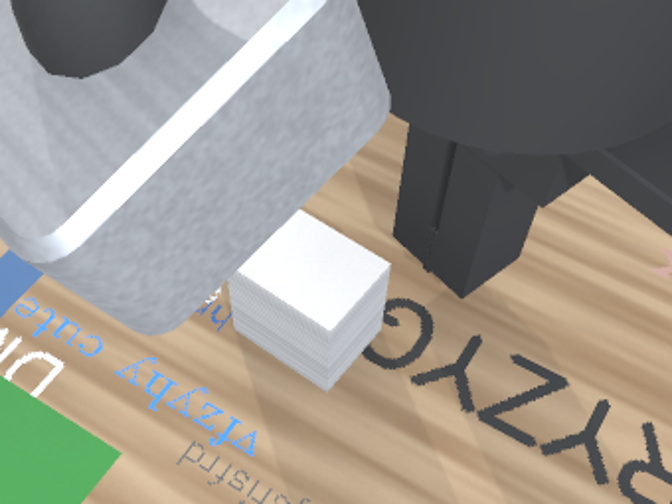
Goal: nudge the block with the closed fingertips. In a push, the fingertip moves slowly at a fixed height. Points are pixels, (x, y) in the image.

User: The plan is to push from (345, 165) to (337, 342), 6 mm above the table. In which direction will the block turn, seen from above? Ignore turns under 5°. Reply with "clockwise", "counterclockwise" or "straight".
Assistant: clockwise
